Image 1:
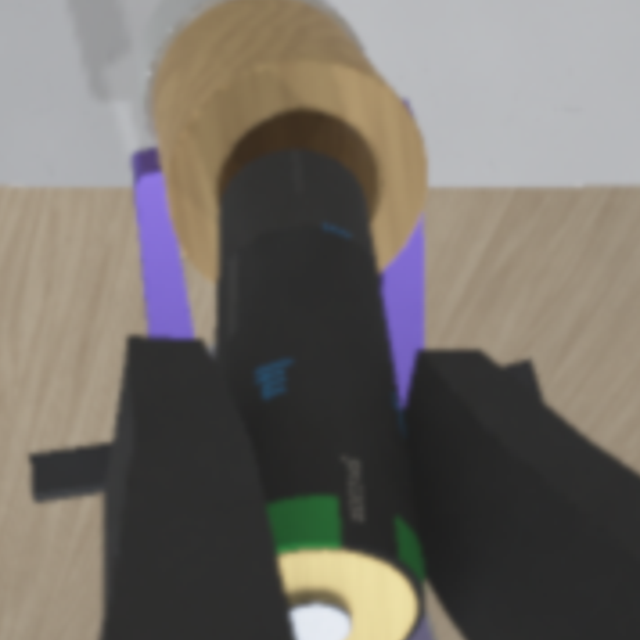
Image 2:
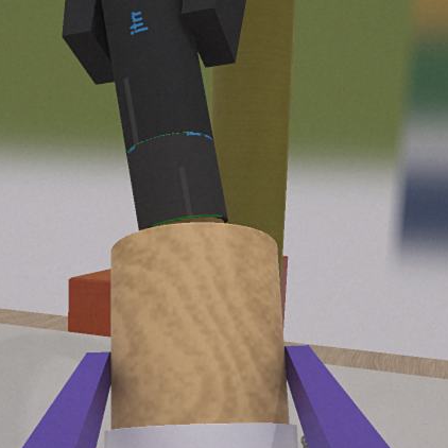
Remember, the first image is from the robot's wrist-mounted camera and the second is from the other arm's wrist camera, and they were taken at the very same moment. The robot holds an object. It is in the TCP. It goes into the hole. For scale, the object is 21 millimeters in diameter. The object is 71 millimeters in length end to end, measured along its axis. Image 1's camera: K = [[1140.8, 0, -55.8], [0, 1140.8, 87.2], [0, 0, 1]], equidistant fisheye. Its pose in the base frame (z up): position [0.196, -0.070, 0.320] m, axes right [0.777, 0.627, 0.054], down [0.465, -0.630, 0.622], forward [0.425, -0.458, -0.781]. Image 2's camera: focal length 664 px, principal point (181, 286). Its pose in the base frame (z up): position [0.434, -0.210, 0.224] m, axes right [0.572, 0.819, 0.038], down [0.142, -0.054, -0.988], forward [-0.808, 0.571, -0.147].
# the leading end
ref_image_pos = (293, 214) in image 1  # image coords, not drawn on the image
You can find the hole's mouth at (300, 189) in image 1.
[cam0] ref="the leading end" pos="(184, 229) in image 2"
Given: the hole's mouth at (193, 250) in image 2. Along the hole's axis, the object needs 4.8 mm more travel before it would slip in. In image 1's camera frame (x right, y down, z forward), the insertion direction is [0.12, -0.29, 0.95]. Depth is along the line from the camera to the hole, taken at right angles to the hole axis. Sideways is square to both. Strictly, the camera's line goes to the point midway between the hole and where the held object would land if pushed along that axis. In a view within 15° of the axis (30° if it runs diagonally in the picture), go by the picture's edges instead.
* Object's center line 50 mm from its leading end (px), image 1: (308, 467)
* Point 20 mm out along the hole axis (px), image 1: (326, 248)
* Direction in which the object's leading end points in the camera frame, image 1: [0.22, -0.43, 0.88]

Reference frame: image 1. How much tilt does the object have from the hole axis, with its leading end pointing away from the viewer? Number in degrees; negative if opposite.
-5

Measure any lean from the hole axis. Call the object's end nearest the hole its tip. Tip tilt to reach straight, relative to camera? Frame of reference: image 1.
5° away from the camera.

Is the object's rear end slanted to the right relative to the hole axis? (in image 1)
No

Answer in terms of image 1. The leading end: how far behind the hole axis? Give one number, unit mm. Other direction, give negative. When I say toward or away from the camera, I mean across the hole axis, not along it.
0.8

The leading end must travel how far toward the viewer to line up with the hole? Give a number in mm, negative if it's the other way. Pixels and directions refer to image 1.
0.8
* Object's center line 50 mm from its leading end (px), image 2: (150, 30)
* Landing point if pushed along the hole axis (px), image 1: (287, 200)

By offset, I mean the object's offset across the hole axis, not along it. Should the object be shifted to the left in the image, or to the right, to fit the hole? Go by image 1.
It should be shifted to the right.
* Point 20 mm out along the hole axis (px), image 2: (191, 171)
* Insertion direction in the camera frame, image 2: [0.03, 0.97, -0.25]
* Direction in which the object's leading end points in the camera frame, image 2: [0.17, 0.98, -0.13]
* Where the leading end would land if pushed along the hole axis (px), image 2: (184, 249)
